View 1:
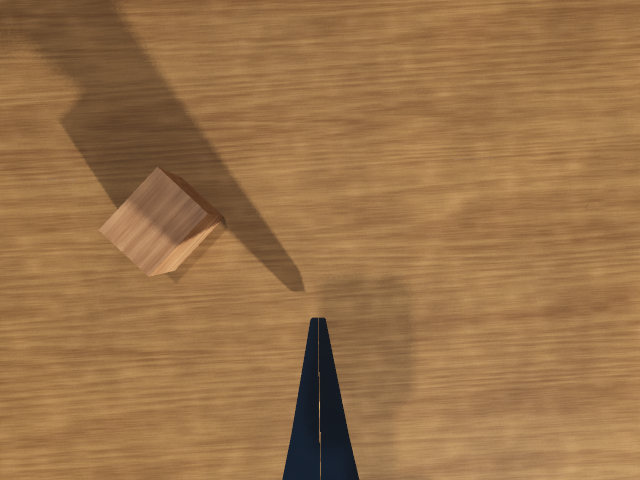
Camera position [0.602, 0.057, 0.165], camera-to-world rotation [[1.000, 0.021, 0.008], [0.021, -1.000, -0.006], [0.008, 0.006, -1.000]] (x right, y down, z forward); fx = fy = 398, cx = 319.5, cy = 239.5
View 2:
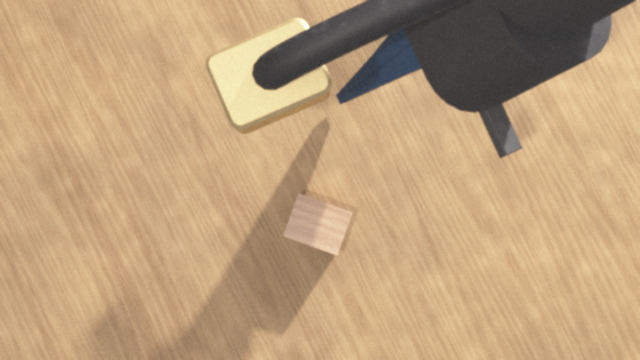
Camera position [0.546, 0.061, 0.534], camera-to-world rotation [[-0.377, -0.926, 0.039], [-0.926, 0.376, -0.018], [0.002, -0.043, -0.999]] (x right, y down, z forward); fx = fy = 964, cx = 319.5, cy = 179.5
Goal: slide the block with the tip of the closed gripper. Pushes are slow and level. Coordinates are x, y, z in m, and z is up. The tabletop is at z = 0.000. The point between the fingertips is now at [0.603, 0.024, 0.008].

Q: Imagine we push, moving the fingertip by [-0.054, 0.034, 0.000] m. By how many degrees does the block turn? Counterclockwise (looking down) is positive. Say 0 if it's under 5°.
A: 0

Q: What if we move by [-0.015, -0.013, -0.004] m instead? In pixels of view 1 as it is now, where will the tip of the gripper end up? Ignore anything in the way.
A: [280, 350]
